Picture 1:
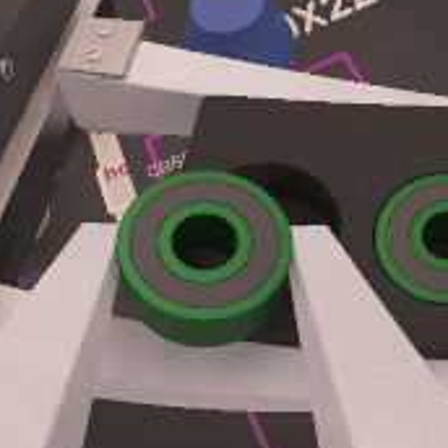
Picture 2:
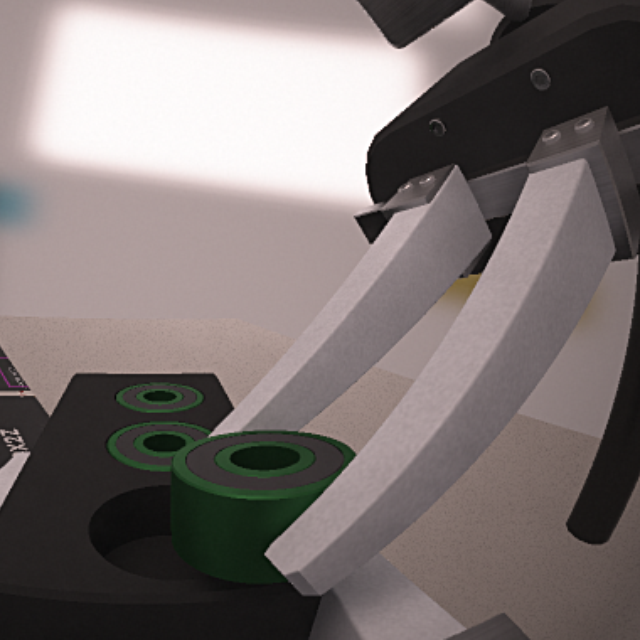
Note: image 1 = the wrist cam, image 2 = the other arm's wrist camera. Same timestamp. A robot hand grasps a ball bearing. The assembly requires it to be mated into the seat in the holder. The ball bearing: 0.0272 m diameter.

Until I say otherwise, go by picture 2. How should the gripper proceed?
Tilt the ball bearing's rear end 3 deg right and 7 deg toward the camera, pivoting on its leading end. Shift the ball bearing 14 mm left and 5 mm away from the camera. Then slide it straight in.
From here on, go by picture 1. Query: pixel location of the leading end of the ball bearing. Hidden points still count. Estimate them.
(204, 274)
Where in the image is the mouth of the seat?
(263, 224)
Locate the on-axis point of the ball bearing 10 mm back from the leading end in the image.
(204, 249)
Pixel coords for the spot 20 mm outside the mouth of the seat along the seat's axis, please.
(256, 166)
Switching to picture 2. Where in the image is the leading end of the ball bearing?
(261, 532)
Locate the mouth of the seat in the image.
(172, 525)
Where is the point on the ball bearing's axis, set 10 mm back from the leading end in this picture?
(264, 475)
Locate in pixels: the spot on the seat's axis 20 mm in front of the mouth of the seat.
(175, 421)
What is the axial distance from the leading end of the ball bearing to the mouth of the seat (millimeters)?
3
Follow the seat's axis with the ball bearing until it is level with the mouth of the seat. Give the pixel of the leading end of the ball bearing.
(258, 548)
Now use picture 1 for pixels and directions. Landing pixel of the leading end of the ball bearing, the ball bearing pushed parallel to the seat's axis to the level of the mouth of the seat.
(206, 281)
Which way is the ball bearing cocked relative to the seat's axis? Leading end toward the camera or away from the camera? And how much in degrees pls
1 deg away
